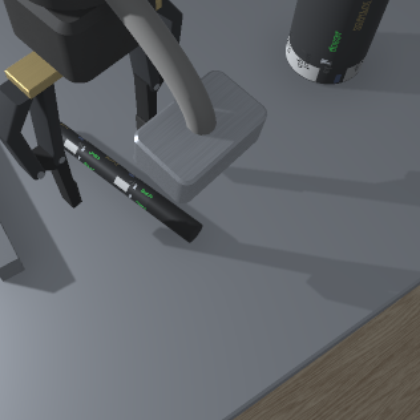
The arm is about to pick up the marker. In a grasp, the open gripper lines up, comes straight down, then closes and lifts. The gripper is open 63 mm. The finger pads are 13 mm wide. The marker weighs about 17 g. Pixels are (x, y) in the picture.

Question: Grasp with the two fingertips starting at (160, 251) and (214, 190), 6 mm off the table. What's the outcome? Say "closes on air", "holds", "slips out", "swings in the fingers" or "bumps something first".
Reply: holds
